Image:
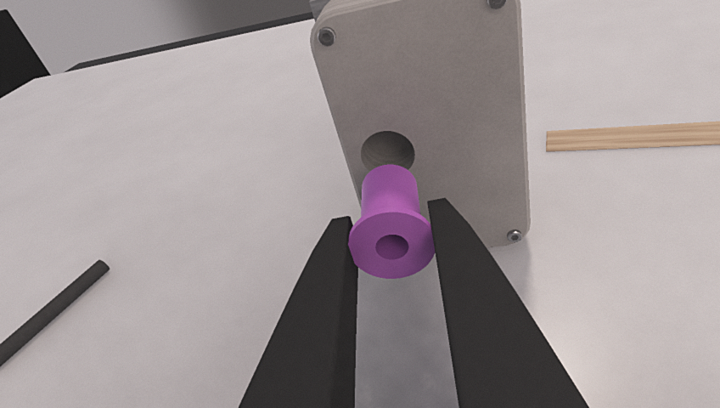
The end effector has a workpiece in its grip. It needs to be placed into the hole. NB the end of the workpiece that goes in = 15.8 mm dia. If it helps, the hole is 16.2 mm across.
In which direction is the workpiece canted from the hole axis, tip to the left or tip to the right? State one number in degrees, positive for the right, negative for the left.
-4
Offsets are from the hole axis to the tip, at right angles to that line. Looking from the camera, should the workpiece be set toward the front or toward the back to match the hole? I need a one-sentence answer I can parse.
It should be set toward the front.
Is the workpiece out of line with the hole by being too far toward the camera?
No
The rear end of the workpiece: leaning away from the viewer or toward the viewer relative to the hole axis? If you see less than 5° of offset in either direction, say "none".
none
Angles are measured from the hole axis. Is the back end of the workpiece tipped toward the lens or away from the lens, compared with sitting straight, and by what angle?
Toward the lens, 2°
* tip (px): [389, 188]
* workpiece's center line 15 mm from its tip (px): [390, 220]
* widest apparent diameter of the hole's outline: 54 px
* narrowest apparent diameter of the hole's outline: 46 px
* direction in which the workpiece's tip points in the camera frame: [0.02, -0.59, 0.81]
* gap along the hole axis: 9 mm
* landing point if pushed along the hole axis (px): [390, 170]
